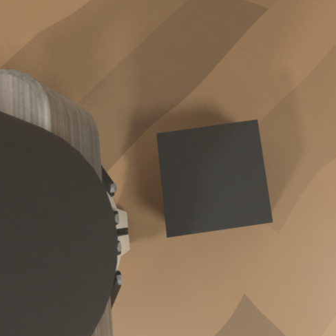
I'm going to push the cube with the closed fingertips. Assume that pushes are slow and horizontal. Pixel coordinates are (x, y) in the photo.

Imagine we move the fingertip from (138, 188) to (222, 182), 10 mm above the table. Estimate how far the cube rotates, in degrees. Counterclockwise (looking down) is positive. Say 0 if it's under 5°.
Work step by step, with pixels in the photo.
In the photo, it goes mostly right.
The center of mass is at (217, 180).
The push's line passes through the center of mass.
Pushing right, through the center of mass, slides it with almost no turn.
Answer: 0
